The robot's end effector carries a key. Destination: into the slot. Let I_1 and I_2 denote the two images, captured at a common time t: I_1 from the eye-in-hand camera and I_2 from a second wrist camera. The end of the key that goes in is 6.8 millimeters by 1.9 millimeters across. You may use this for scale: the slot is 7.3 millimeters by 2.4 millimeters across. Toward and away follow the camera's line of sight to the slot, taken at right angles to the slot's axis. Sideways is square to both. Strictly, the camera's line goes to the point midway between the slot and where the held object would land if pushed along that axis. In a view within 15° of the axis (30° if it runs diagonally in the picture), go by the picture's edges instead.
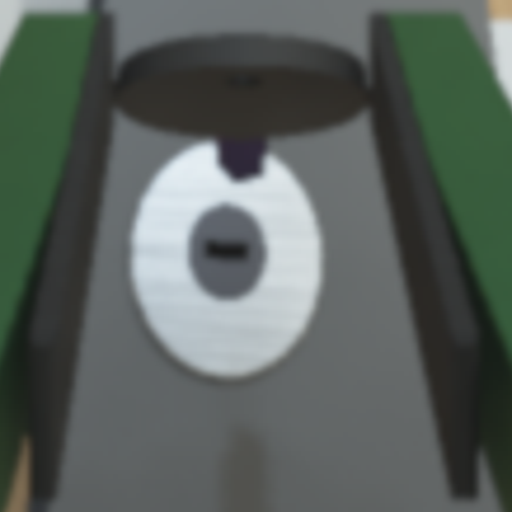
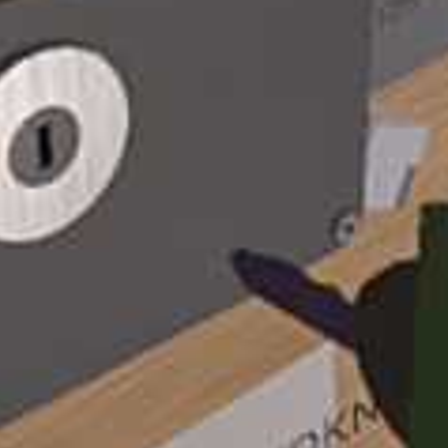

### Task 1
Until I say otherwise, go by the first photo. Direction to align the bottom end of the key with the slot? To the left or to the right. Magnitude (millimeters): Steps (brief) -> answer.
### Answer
Tip at (238, 173), slot at (227, 250)
Gap along the axis ≈ 41.5 mm
Pushed straight in, it lands at (209, 242)
Its miss has a component of 17.5 px to the left
Scale that way ≈ 6.27 px/mm
Offset = 17.5 / 6.27 = 2.8 mm
=> right, 2.8 mm

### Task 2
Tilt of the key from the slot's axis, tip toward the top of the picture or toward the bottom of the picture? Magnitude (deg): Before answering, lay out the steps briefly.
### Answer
Tip at (238, 173)
50 mm back along its center line: (243, 50)
If it were straight, that would be at (291, 44)
The difference has a component of 6.2 px toward the bottom of the picture
At about 10.69 px/mm, that's 6.2 / 10.69 = 0.6 mm
Its tail end leans asin(0.6 / 50) = 1° that way, so its tip points toward the top of the picture
=> up, 1°

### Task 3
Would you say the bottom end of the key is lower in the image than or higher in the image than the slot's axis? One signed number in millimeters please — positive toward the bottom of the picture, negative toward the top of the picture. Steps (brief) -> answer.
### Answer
Tip at (238, 173), slot at (227, 250)
Gap along the axis ≈ 41.5 mm
Pushed straight in, it lands at (209, 242)
Its miss has a component of 8.2 px toward the top of the picture
Scale that way ≈ 7.69 px/mm
Offset = 8.2 / 7.69 = 1.1 mm
=> -1.1
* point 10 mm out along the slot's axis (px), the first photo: (233, 236)
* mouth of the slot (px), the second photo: (44, 146)
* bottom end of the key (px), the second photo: (236, 256)
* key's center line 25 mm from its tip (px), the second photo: (373, 336)
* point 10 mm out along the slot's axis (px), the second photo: (85, 175)
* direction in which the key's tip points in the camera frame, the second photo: [-0.69, -0.33, 0.65]
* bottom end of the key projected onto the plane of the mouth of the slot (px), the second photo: (48, 127)
